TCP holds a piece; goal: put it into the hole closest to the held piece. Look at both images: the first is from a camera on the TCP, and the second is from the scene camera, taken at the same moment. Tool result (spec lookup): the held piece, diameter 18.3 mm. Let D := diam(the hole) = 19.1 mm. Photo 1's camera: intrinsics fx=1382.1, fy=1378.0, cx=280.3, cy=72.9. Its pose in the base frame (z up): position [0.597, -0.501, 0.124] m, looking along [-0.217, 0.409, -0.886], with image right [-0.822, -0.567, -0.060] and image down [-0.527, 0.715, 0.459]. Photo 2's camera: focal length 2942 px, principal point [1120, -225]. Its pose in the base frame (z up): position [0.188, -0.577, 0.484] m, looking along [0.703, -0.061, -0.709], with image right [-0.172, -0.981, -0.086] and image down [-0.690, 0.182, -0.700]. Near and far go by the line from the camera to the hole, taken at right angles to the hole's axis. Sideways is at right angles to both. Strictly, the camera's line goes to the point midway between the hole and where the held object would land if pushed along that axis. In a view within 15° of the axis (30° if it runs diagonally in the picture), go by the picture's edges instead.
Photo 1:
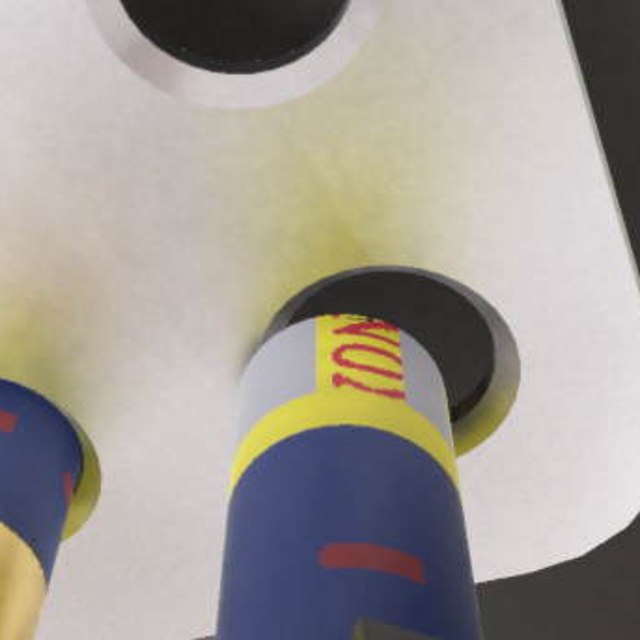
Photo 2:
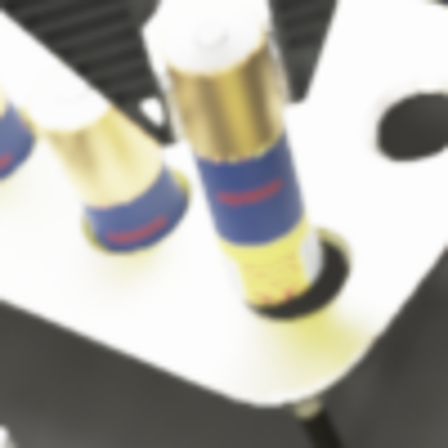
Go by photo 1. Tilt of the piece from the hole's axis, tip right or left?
left
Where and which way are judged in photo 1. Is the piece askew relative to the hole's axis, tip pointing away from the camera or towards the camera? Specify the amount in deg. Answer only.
away, 7°
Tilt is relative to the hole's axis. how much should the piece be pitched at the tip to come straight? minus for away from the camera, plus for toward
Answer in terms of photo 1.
+7°
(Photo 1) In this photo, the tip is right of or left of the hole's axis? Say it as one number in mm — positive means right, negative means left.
-4.0
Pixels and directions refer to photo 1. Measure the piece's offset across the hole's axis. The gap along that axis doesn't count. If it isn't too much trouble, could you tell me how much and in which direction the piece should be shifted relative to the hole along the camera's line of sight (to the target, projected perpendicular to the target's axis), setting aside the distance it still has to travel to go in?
2.4 mm toward the camera
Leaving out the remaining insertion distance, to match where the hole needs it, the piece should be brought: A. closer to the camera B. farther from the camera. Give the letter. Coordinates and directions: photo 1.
A
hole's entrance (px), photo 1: [387, 373]
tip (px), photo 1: [341, 402]
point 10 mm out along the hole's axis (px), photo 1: [388, 453]
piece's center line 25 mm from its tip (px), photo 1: [347, 604]
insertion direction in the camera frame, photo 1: [0.06, -0.46, 0.89]
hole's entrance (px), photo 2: [296, 272]
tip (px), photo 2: [273, 265]
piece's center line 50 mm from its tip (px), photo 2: [226, 91]
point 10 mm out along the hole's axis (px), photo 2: [282, 241]
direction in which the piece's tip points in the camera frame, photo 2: [-0.02, 0.74, 0.67]
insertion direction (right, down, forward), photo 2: [0.09, 0.70, 0.71]
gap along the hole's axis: 1.2 mm
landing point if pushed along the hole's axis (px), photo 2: [274, 269]
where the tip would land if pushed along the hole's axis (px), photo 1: [342, 393]
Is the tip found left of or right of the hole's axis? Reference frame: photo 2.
left
